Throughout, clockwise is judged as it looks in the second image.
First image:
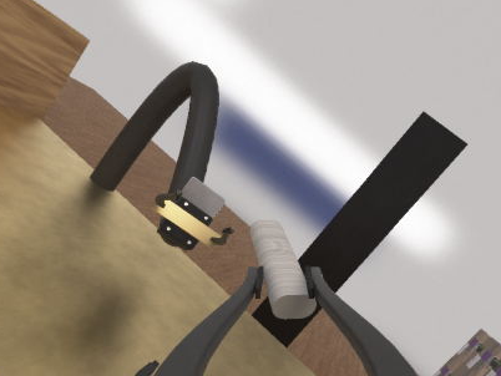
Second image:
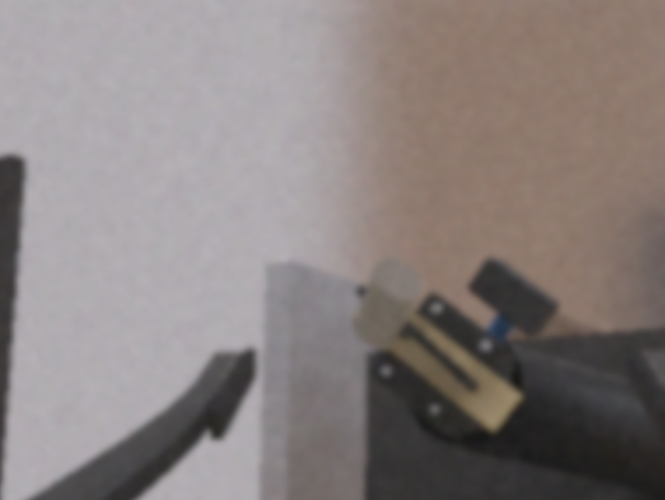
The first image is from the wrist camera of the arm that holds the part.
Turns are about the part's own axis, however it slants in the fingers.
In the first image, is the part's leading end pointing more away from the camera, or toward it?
away
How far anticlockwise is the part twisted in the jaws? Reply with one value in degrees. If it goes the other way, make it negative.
9
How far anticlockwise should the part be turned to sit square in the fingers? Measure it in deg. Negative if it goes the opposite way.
-9
